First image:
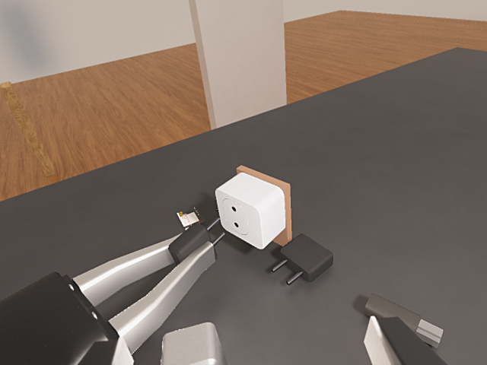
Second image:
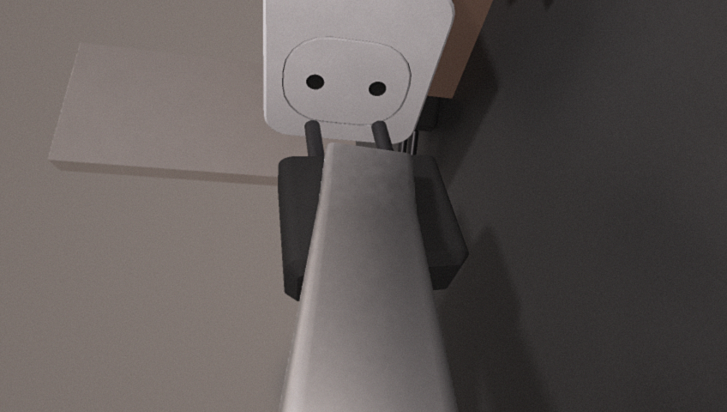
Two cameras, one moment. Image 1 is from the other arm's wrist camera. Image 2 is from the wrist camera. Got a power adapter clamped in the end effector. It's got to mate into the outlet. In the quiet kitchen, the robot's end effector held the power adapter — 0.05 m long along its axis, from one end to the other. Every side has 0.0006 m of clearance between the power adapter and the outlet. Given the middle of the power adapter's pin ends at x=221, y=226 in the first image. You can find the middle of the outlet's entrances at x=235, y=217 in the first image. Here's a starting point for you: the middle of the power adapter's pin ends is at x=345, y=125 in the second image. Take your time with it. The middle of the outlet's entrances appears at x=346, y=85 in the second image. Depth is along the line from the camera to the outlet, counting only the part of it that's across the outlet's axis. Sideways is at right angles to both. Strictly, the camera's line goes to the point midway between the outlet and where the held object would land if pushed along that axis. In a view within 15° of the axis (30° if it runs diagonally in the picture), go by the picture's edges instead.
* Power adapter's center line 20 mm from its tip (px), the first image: x=205, y=241
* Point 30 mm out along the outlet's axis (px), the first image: x=211, y=236
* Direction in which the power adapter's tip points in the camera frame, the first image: [0.64, -0.57, 0.51]
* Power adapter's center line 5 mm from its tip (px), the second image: x=348, y=137
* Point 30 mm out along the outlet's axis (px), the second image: x=349, y=157
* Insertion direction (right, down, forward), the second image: [-0.04, -0.79, 0.61]
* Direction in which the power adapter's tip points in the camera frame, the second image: [-0.16, -0.79, 0.59]
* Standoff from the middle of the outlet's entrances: 0.0162 m
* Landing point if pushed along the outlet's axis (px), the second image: x=344, y=88
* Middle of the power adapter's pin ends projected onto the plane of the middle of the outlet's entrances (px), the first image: x=234, y=216
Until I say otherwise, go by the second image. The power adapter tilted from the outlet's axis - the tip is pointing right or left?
Left
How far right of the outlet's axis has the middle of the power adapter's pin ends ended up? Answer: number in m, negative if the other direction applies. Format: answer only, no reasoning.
-0.0007
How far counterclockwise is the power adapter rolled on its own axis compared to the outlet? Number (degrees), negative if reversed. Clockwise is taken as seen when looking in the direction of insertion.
1
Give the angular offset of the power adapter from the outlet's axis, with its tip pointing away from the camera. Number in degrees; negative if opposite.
-1
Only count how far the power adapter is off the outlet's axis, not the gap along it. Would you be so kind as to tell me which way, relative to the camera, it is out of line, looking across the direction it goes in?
Away from the camera
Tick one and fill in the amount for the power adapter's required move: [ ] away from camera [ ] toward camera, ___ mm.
Toward camera, 1.1 mm
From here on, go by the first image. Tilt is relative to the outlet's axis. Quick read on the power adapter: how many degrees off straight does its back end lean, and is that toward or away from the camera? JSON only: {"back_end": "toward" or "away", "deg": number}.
{"back_end": "away", "deg": 5}
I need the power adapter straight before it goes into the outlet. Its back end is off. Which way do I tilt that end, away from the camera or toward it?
Toward the camera.
